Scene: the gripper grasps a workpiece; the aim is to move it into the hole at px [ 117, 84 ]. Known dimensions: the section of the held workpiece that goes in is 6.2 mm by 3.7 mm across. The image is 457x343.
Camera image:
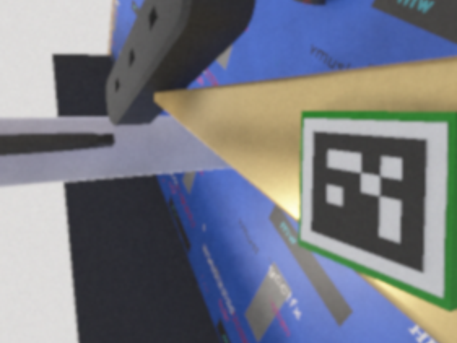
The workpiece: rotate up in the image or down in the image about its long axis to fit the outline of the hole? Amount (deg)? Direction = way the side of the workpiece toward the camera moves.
Hard to tell from this view: somewhere between 29° up and 15° down. A closer look or another angle would help.
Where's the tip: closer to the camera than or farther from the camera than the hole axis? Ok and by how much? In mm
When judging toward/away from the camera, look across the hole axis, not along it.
Unclear from this view: probably between 11.0 mm closer and 0.0 mm. I'd look again from closer, or from another side.
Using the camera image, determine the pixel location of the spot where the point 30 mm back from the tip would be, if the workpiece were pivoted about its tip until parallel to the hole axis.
(24,144)
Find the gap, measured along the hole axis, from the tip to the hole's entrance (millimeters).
2.9 mm
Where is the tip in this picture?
(113,139)
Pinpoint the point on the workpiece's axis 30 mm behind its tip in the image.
(24,144)
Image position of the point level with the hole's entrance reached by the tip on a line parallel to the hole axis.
(121,139)
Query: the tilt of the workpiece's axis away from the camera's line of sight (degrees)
78°
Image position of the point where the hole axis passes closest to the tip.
(109,84)
